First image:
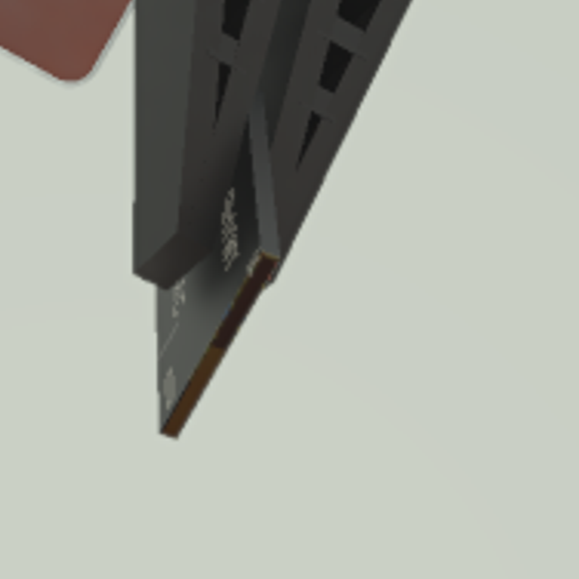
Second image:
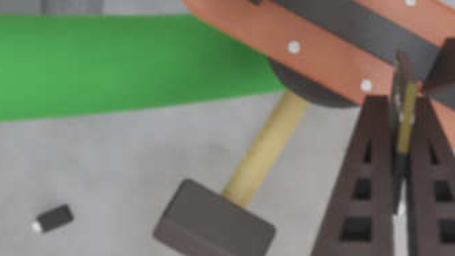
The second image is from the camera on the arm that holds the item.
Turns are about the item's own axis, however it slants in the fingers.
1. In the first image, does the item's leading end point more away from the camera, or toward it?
toward
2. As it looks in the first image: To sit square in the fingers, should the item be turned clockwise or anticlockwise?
clockwise
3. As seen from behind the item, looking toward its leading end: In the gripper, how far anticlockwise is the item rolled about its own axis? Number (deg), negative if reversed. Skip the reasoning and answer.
-6.2
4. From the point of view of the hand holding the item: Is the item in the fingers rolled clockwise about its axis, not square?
yes
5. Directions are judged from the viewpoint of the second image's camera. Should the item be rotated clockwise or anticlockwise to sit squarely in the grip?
anticlockwise
